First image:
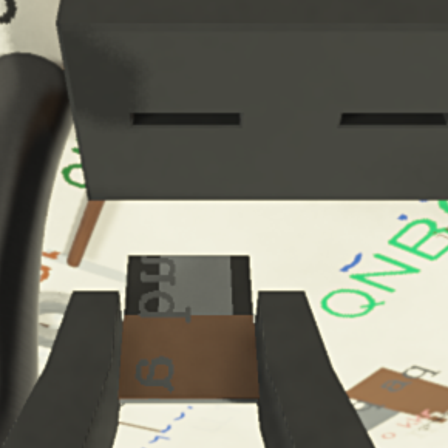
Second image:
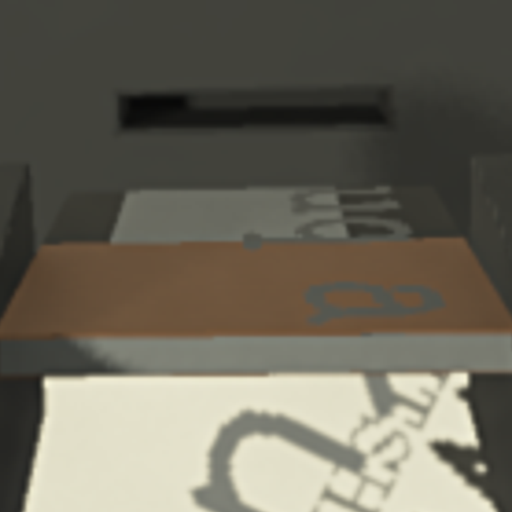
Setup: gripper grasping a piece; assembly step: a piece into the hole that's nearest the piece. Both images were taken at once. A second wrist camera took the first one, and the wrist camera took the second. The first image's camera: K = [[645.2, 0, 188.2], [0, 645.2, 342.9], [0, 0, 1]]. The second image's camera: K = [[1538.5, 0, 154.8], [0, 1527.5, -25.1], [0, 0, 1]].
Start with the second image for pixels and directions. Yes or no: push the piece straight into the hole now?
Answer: Yes. It's lined up and straight, so slide it straight in.
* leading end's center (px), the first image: (188, 257)
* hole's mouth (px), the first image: (186, 120)
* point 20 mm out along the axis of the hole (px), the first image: (186, 180)
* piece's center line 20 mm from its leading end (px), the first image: (188, 342)
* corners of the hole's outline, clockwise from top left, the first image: (131, 114), (241, 114), (240, 126), (132, 126)
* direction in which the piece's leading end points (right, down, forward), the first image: [0.00, -0.84, 0.54]
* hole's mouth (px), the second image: (252, 110)
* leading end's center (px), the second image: (250, 204)
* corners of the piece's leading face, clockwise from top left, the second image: (69, 191), (431, 185), (432, 216), (70, 222)
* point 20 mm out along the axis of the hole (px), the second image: (254, 149)
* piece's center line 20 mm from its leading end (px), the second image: (252, 284)
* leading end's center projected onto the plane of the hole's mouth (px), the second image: (247, 108)
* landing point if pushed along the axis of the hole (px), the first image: (188, 121)

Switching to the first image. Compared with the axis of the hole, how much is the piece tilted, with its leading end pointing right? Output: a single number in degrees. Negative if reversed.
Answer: 0
